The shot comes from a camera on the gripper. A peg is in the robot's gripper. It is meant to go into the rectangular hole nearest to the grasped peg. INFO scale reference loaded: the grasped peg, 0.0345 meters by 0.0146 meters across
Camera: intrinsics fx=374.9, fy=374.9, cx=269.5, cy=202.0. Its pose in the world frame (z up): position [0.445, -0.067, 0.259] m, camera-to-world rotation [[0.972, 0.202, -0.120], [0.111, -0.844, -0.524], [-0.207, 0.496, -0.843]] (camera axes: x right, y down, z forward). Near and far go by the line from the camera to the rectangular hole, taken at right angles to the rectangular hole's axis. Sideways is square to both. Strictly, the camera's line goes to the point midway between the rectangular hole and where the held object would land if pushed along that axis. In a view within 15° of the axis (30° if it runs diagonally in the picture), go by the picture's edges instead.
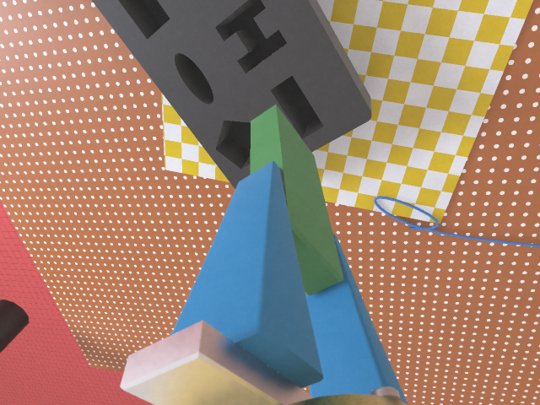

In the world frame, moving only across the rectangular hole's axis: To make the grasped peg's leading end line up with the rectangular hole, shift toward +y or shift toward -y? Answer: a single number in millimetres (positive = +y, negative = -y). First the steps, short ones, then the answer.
Move to the right ≈ -0.5 mm, along [0.95, -0.31, 0.00]
Move away from the viewer ≈ -0.4 mm, along [-0.31, -0.95, 0.00]
y: -0.5 × -0.31 + -0.4 × -0.95 = 0.5 mm
=> 0.5
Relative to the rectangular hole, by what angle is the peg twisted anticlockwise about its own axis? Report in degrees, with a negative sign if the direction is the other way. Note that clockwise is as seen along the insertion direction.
-1
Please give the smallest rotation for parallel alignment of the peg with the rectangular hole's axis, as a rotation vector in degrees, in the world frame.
[-6, -15, 0]
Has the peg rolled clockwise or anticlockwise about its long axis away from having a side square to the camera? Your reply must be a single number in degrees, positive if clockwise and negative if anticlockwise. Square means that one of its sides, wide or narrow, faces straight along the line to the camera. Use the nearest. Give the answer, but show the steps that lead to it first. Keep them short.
Across its tip, its midline runs from (273, 144) to (293, 131)
Square to the camera, that would run from (271, 139) to (295, 136)
So it's rolled about 27° anticlockwise
=> -27
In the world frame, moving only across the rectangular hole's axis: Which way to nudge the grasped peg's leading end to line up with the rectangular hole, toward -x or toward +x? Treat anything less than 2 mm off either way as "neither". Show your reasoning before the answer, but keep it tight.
Move to the right ≈ -0.5 mm, along [0.95, -0.31, 0.00]
Move away from the viewer ≈ -0.4 mm, along [-0.31, -0.95, 0.00]
x: -0.5 × 0.95 + -0.4 × -0.31 = -0.4 mm
=> neither
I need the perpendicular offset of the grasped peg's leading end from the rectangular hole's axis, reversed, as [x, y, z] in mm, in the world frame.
[-0.3, 0.5, 0.0]
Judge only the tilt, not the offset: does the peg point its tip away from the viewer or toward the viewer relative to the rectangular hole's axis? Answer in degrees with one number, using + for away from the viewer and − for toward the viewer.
-2
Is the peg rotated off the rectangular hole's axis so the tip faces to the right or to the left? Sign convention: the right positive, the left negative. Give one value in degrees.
-16
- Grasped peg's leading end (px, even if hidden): (283, 137)
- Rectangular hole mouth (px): (297, 108)
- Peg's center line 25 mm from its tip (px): (286, 165)
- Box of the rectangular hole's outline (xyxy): [270, 75, 323, 139]
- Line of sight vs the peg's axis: 29°
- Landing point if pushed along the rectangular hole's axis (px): (297, 109)
